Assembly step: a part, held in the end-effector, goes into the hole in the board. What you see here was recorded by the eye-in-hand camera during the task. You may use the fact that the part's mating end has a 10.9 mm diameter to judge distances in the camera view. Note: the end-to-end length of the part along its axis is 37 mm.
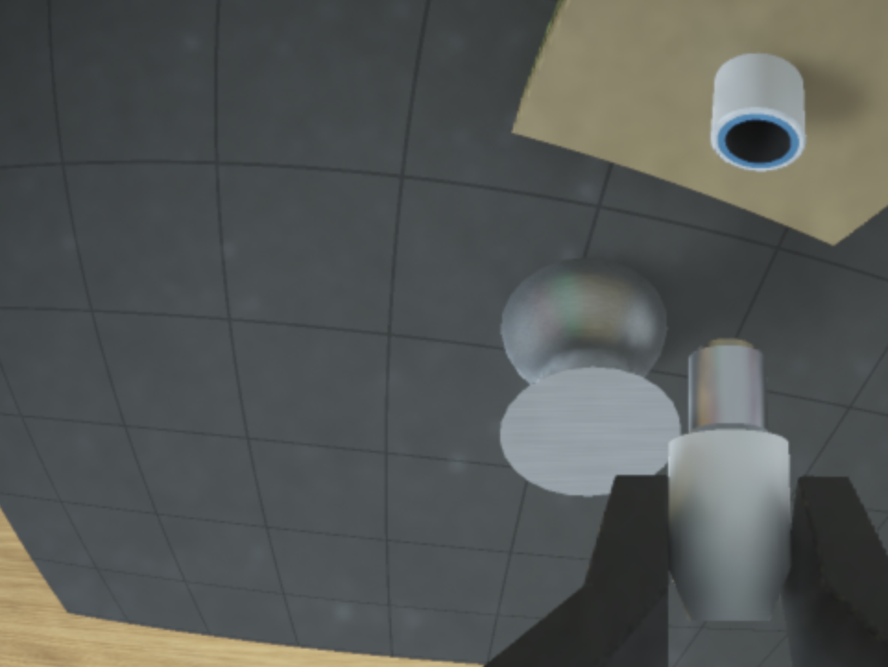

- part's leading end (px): [726, 349]
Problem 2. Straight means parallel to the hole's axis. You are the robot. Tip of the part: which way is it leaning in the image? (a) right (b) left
b
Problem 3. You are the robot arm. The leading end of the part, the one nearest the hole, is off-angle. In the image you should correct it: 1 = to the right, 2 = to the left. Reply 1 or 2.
1
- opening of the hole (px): [758, 142]
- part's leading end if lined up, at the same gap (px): [751, 354]
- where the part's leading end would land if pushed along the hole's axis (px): [737, 136]
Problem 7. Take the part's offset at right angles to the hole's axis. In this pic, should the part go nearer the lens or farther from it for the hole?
Farther
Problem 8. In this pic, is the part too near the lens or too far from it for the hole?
Too near
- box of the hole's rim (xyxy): [725, 119, 791, 163]
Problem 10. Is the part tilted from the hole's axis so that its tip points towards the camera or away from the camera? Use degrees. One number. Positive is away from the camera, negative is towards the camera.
-4.2
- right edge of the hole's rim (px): [791, 144]
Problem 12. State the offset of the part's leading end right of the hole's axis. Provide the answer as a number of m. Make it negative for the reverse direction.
-0.0034
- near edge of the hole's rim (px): [759, 119]
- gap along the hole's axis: 0.0412 m
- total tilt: 6.0 degrees
